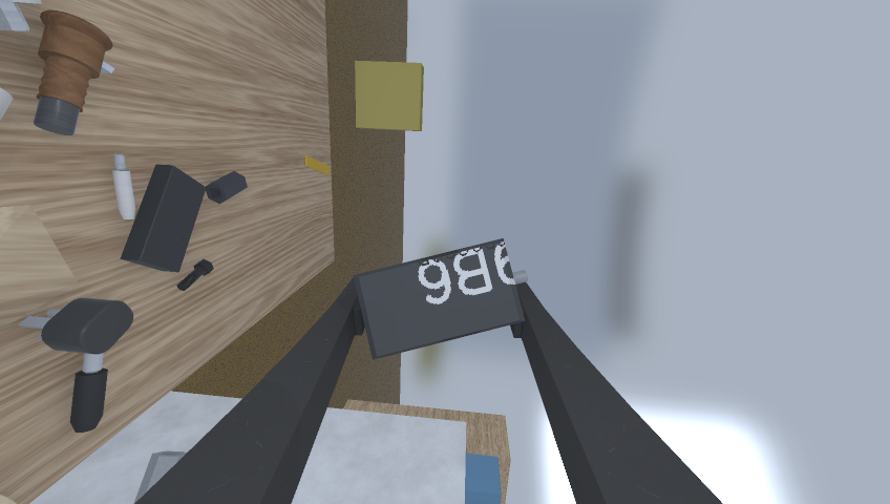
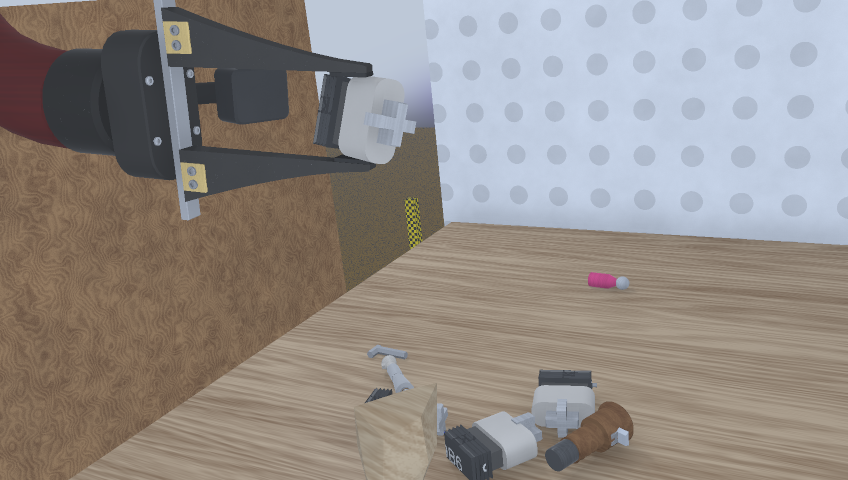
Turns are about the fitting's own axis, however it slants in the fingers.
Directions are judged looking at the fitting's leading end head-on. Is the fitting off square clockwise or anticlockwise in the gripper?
Clockwise
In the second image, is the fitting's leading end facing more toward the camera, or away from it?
Toward
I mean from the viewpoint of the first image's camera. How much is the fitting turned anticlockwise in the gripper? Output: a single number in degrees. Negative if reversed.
15
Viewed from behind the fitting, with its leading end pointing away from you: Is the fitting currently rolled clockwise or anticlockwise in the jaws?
Anticlockwise
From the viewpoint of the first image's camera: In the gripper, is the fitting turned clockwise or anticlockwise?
Anticlockwise
